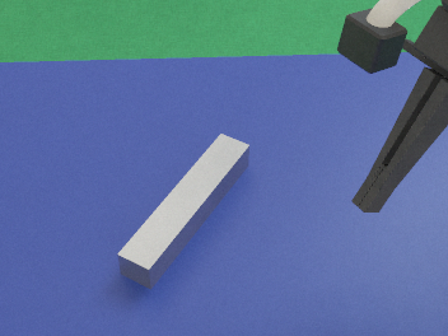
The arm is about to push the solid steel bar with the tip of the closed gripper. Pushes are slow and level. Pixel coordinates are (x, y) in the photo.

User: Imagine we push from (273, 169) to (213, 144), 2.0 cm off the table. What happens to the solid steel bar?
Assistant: It slides, and turns counterclockwise by about 20° (seen from above).
